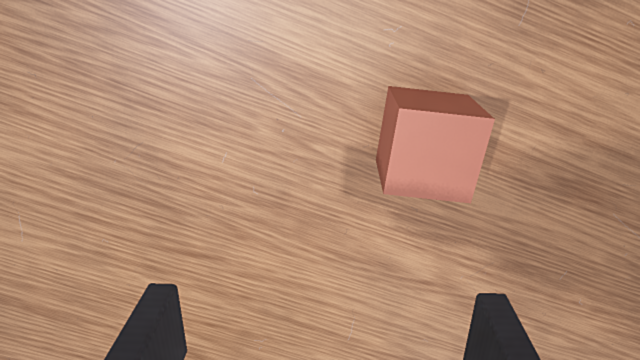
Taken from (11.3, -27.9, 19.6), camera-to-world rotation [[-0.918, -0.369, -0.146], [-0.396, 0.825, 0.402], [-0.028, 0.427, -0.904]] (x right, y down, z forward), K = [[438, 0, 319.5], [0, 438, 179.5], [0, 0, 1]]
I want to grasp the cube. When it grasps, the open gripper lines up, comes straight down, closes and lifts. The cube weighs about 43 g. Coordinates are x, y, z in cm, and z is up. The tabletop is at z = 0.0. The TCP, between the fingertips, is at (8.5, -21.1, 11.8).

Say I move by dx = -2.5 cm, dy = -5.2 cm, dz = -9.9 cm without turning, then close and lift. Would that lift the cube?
No.

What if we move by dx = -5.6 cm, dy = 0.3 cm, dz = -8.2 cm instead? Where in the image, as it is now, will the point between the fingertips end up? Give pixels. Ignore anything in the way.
(446, 232)

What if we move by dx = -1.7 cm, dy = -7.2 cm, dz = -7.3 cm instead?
(466, 24)

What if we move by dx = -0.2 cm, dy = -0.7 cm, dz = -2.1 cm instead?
(342, 250)

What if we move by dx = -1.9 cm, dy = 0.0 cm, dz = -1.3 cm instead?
(391, 311)

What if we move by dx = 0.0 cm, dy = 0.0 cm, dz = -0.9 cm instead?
(325, 296)

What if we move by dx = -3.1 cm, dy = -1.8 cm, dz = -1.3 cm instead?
(466, 277)
